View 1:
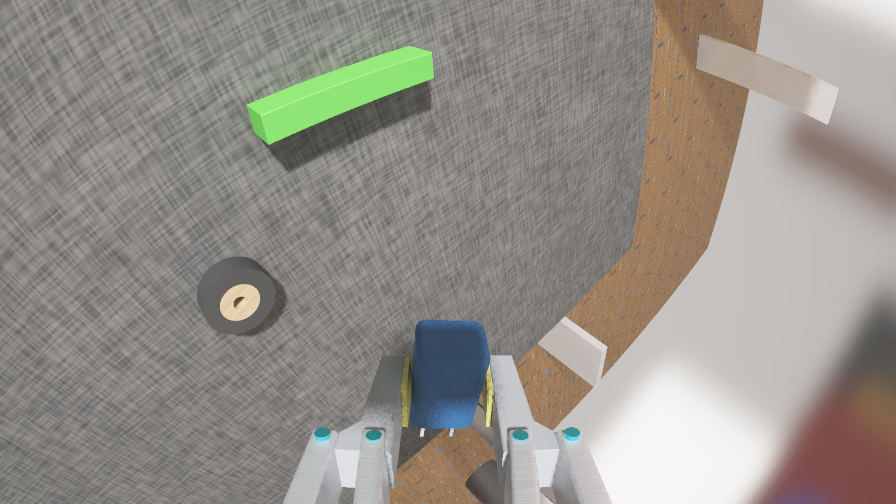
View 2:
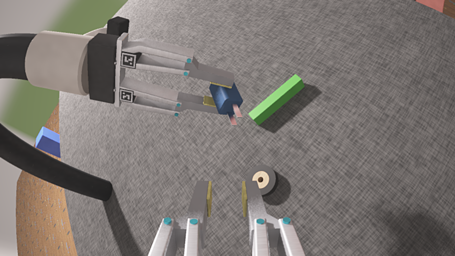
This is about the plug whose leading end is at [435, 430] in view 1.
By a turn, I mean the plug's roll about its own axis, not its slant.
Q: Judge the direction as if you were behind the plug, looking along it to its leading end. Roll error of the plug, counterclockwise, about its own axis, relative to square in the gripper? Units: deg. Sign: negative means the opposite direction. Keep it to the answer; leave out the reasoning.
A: +4

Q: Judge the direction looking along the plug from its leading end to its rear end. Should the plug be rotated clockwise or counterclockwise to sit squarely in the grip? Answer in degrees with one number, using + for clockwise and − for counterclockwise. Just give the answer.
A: -4

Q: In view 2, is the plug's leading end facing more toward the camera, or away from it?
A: toward
